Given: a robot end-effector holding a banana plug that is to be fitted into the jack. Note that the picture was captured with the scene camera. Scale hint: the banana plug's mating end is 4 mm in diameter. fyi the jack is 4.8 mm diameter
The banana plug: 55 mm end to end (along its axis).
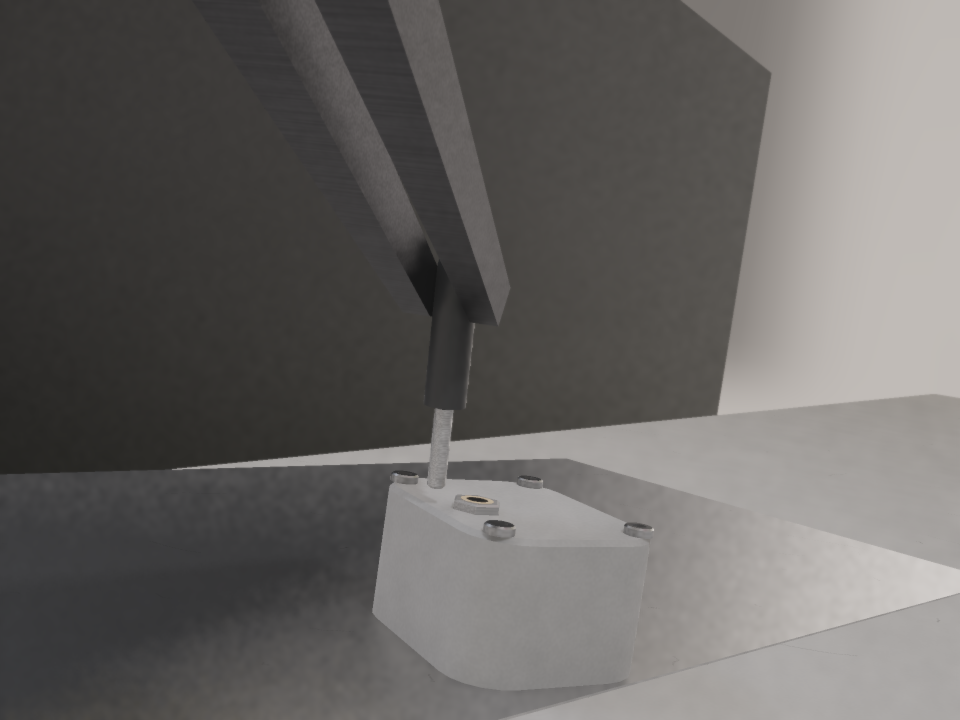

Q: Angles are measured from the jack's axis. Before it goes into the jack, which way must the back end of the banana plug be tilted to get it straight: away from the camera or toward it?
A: The back end must be tilted 5° away from the camera.
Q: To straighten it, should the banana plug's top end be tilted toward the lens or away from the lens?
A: Away from the lens, 5 degrees.
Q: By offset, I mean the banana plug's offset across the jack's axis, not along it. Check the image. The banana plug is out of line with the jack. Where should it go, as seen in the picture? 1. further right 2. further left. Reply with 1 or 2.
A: 1
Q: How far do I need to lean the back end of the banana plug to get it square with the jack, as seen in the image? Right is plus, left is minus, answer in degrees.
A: 2°
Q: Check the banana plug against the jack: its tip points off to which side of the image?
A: Right
